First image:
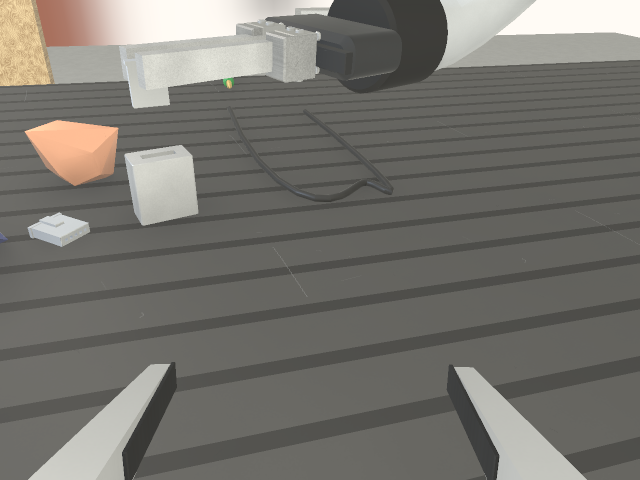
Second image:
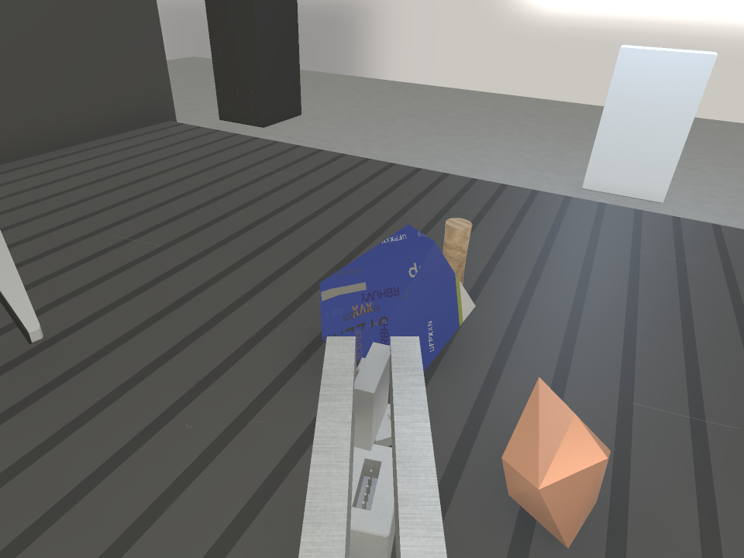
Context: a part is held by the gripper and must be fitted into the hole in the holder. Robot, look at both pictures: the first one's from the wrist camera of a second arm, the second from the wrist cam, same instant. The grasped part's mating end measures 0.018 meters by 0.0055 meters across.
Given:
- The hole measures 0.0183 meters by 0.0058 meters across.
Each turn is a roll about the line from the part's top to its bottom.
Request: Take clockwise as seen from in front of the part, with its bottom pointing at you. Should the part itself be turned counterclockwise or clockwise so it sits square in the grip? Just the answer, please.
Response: Clockwise

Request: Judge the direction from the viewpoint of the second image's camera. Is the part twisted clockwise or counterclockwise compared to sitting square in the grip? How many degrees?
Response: 16° clockwise

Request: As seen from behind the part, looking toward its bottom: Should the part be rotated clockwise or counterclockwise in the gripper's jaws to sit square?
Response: Counterclockwise
